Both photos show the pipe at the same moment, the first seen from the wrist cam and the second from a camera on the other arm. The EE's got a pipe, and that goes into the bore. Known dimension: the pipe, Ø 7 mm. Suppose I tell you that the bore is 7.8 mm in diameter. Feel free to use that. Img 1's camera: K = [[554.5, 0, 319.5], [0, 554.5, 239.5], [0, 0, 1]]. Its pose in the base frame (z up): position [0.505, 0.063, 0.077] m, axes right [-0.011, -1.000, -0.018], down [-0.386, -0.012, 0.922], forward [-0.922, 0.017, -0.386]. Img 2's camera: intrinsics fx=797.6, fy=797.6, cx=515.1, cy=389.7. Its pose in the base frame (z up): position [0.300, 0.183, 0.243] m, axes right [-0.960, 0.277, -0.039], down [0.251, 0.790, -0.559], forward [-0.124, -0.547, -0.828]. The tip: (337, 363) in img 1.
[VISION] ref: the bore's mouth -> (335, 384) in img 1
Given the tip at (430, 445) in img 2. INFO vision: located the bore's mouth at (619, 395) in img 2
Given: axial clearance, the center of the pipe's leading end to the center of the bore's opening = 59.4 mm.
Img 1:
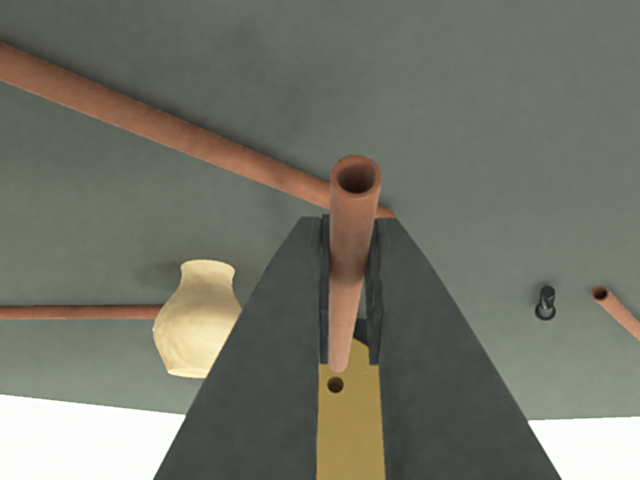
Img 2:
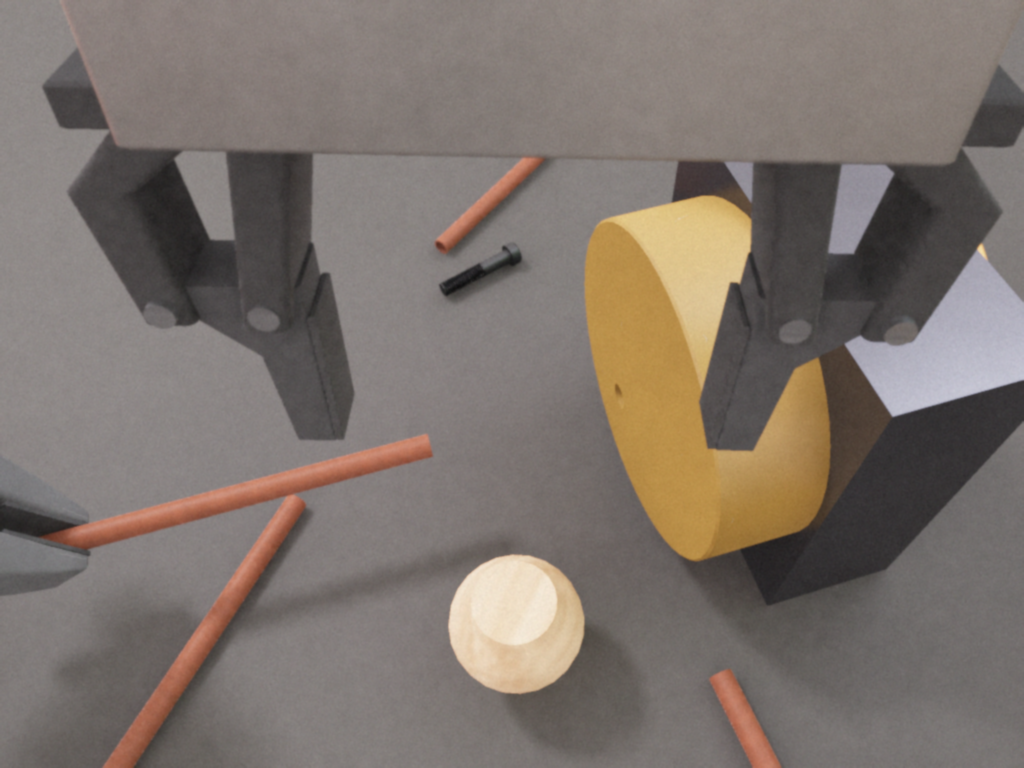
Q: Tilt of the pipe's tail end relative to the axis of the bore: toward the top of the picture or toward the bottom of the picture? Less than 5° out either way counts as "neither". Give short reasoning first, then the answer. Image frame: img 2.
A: Tip at (430, 445)
50 mm back along its center line: (261, 490)
If it were straight, that would be at (261, 490)
The difference has a component of 0.0 px toward the bottom of the picture
At about 3.47 px/mm, that's 0.0 / 3.47 = 0.0 mm
Its tail end leans asin(0.0 / 50) = 0° that way
Answer: neither
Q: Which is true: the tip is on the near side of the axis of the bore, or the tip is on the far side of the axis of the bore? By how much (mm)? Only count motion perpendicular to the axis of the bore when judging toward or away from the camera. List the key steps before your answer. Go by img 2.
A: Tip at (430, 445), bore at (619, 395)
Gap along the axis ≈ 59.4 mm
Pushed straight in, it lands at (619, 394)
Its miss has a component of 0.5 px to the near side
Scale that way ≈ 0.81 px/mm
Offset = 0.5 / 0.81 = 0.6 mm
Answer: 0.6 mm to the near side
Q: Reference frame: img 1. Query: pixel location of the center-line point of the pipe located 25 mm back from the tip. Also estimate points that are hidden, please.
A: (339, 349)
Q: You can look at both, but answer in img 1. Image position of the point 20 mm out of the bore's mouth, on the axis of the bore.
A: (336, 378)
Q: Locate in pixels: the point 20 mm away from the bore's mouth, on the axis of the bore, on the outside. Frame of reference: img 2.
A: (557, 412)
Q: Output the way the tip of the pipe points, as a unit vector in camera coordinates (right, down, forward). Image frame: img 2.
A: [0.96, -0.25, 0.12]
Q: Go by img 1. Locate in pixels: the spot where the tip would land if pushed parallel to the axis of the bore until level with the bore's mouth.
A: (335, 386)
